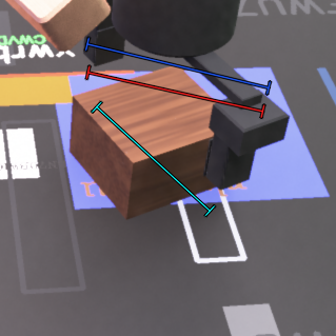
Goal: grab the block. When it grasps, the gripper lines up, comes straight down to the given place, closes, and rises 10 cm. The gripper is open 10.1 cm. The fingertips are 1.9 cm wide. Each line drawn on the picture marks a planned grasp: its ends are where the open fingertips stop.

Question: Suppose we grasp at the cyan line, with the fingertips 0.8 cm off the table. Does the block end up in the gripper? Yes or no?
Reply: Yes
